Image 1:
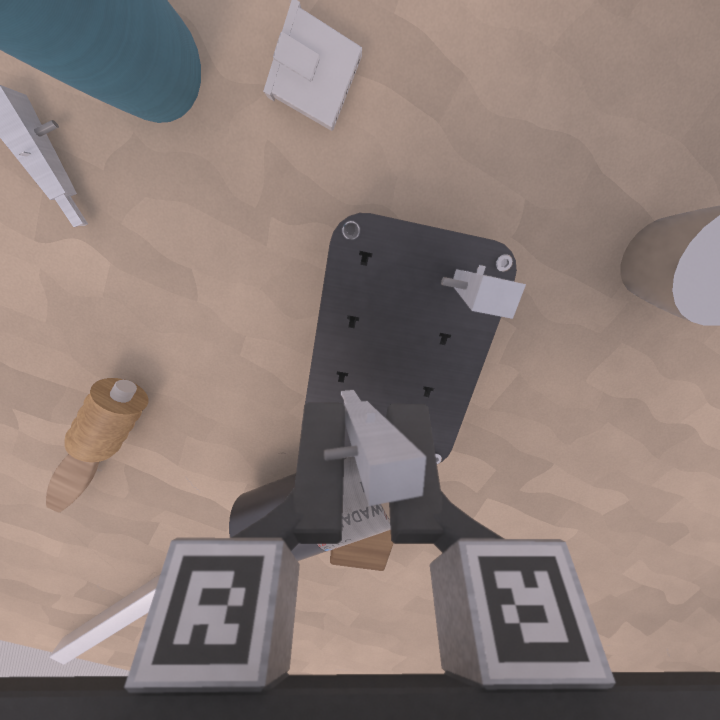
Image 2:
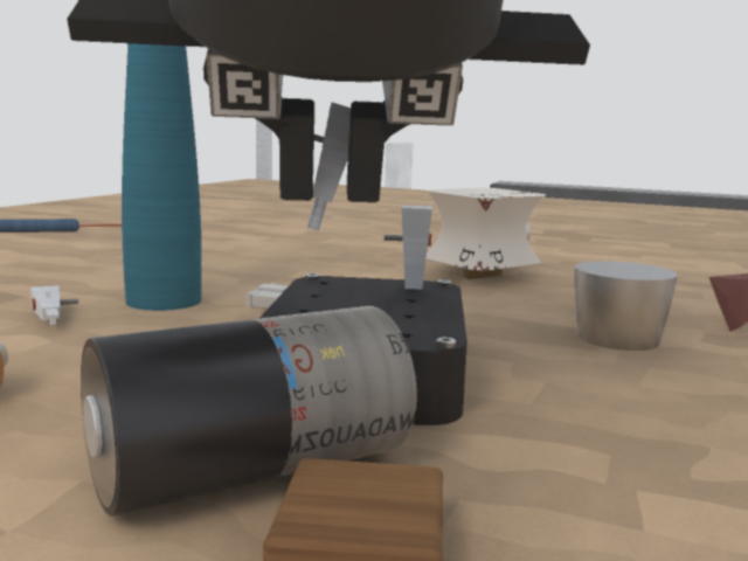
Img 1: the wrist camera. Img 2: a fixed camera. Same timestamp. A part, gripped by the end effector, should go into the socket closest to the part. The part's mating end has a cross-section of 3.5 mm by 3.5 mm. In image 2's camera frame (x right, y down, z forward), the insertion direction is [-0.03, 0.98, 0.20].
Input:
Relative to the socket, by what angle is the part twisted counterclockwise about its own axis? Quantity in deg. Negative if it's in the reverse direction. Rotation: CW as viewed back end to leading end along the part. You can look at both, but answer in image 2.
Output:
10

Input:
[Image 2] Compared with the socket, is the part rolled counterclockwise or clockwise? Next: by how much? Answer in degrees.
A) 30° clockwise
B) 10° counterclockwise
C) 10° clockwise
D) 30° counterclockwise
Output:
B

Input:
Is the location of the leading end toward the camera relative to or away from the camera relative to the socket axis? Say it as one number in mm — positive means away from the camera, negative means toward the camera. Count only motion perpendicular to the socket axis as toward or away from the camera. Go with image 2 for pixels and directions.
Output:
5

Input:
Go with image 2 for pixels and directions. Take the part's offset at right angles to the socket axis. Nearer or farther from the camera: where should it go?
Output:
nearer

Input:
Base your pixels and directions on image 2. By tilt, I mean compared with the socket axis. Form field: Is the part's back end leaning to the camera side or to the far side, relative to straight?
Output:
The back end leans 5° to the far side.

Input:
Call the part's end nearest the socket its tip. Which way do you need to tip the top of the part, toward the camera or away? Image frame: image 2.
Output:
toward

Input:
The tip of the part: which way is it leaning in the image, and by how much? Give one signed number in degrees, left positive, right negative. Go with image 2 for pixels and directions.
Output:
15°

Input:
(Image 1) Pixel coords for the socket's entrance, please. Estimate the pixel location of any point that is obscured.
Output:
(341,377)

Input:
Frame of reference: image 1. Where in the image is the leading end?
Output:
(347,396)

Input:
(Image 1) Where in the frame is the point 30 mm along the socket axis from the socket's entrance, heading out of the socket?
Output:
(337,428)

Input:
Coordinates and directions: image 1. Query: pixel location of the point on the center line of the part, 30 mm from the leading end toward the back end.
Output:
(385,461)

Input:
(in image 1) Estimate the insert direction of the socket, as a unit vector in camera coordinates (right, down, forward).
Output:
[-0.01, -0.38, 0.92]

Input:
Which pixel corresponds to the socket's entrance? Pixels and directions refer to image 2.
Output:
(304,311)

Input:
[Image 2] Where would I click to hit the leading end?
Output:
(313,229)

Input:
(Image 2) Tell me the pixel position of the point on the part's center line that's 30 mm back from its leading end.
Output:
(342,128)

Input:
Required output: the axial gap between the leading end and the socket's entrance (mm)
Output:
23 mm

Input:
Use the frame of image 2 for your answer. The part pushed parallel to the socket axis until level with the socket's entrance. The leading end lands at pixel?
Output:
(312,306)

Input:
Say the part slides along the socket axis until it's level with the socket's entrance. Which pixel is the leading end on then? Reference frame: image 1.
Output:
(348,362)
